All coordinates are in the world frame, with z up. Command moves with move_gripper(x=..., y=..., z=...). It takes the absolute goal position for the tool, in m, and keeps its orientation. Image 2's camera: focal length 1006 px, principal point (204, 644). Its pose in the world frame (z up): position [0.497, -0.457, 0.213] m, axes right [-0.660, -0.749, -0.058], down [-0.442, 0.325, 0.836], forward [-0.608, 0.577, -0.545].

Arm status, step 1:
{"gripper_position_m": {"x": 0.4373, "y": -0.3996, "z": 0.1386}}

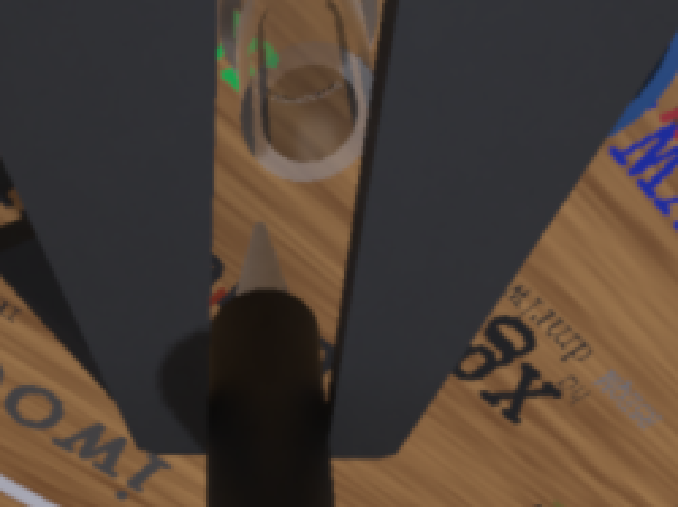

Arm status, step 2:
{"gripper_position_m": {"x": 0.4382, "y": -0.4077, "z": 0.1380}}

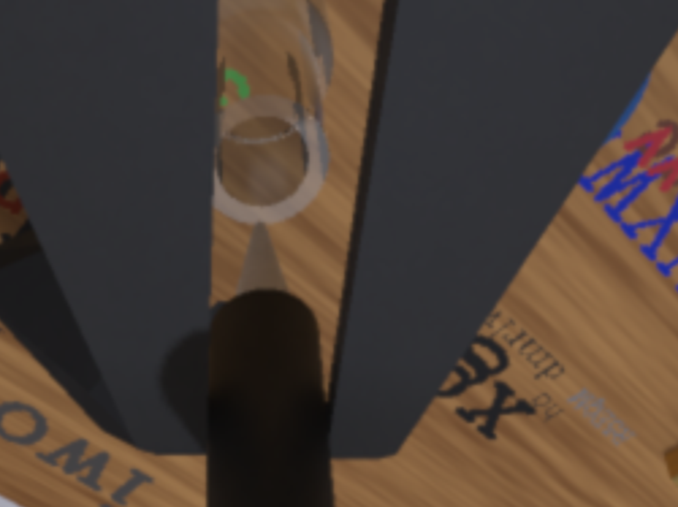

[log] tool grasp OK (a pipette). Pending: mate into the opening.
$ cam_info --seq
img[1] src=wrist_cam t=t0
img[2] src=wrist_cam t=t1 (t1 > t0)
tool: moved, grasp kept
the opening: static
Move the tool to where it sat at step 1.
move_gripper(x=0.4373, y=-0.3996, z=0.1386)
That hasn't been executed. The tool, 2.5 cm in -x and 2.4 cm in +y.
move_gripper(x=0.4132, y=-0.3837, z=0.1380)
